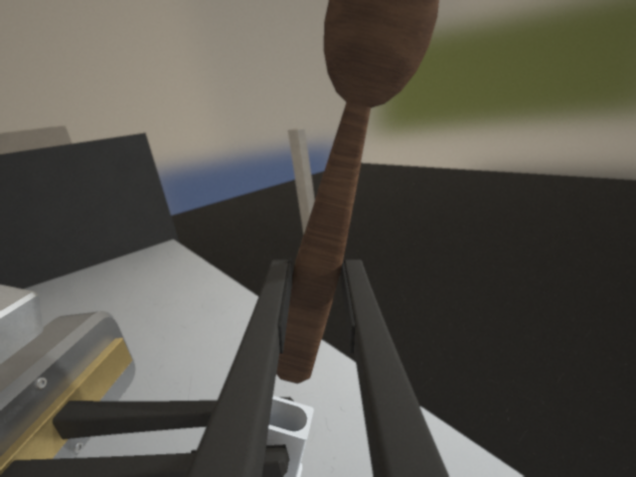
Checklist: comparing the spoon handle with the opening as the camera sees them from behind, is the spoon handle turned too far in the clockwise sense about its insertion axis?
No

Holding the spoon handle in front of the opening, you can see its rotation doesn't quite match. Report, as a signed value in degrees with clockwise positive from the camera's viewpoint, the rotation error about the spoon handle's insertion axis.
-4 degrees

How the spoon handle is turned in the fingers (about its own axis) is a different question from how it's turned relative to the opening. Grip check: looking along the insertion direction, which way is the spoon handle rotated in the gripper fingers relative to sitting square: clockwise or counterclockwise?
Clockwise

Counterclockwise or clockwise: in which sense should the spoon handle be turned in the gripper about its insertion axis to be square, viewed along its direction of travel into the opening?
Counterclockwise

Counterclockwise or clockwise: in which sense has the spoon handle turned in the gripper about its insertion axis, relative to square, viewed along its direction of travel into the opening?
Clockwise

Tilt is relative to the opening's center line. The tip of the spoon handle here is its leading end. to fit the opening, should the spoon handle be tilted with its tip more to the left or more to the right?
right

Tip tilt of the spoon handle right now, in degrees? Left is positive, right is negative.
+2°

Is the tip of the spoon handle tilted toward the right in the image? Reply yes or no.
no

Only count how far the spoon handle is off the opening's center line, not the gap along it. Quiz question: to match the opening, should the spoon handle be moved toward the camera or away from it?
Toward it
